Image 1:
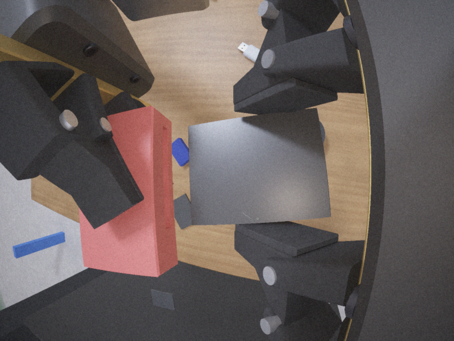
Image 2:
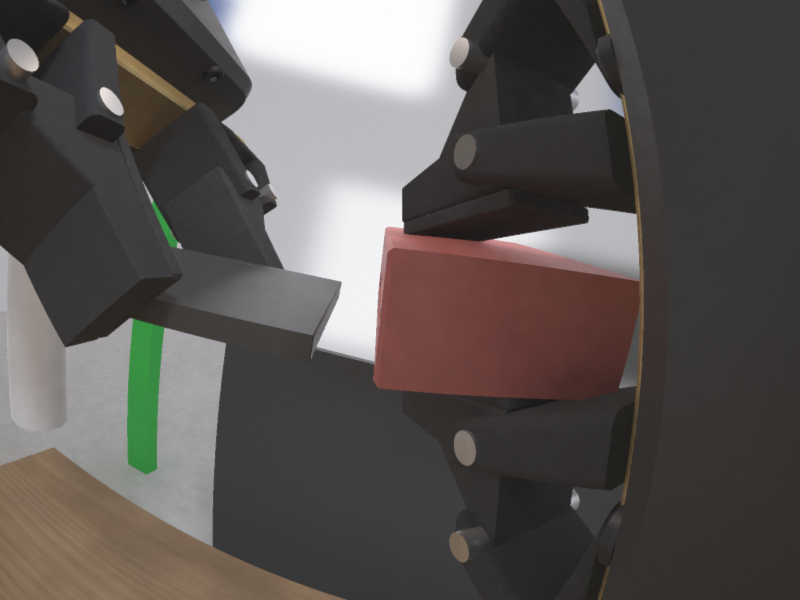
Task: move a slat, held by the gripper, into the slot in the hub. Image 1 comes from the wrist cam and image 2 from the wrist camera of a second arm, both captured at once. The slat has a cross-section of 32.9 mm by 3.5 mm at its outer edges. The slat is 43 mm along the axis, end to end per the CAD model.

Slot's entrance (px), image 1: (165, 176)
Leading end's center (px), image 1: (191, 174)
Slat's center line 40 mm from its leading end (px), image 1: (316, 161)
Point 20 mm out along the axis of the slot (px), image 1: (226, 171)
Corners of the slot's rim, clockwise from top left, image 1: (162, 125), (167, 129), (170, 227), (165, 228)
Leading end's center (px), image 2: (329, 312)
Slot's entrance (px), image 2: (379, 293)
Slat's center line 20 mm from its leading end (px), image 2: (212, 287)
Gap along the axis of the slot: 8 mm
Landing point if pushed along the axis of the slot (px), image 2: (377, 317)
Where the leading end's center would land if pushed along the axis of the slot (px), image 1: (170, 176)
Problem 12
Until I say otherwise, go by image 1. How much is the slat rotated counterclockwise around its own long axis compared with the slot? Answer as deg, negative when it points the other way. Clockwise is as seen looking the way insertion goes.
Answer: -1
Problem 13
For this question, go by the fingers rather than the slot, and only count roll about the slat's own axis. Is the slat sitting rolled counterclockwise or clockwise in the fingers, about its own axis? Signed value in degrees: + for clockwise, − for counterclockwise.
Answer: 9
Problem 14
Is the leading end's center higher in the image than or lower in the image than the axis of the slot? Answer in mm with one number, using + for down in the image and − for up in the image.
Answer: 0
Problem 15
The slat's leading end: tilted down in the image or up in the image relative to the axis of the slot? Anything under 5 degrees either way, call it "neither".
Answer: neither
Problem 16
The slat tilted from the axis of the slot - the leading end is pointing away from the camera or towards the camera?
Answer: Away
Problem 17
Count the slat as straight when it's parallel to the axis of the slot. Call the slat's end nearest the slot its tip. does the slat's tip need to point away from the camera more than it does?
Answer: no
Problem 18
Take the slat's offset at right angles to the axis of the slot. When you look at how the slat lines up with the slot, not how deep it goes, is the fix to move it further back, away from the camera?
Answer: No
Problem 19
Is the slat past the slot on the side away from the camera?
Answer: Yes
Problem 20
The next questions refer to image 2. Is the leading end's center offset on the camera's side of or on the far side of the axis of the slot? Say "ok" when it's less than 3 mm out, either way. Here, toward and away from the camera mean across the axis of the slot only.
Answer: ok
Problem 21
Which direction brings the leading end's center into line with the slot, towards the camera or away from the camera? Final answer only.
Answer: Towards
